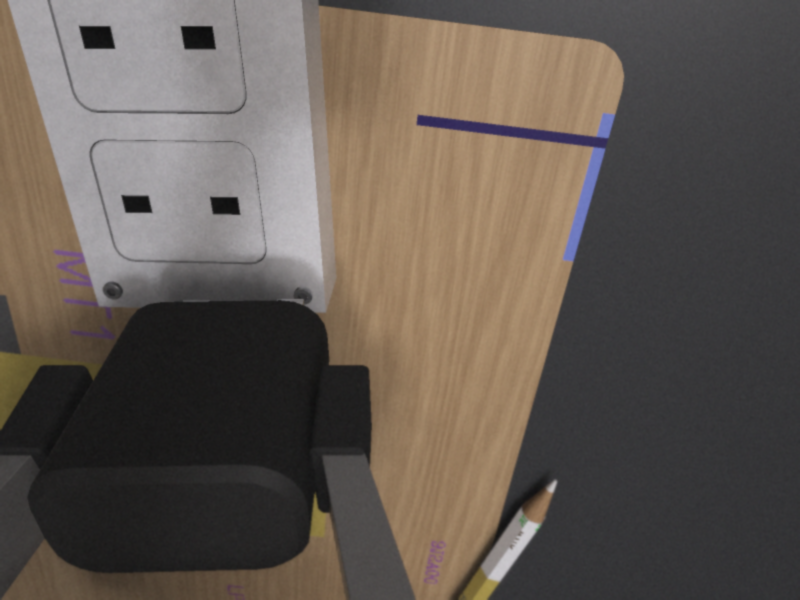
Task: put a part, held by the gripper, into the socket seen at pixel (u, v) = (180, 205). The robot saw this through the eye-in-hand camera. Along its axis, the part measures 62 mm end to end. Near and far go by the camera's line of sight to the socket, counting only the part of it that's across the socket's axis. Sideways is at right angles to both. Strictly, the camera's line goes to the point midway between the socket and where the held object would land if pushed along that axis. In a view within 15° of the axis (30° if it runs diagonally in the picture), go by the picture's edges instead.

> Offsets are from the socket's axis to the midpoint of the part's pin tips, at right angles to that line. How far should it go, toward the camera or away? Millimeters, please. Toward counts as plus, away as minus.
+4 mm

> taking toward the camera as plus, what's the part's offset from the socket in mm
-4 mm

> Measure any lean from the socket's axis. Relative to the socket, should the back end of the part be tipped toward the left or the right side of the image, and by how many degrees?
Toward the left side, 5 degrees

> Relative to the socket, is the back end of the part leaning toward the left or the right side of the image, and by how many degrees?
Toward the right side, 5 degrees

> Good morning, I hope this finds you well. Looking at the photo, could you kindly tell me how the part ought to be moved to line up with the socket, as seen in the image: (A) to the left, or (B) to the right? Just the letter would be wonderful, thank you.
A

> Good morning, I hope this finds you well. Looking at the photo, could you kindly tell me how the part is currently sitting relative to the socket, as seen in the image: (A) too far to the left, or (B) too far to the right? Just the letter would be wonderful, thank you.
B
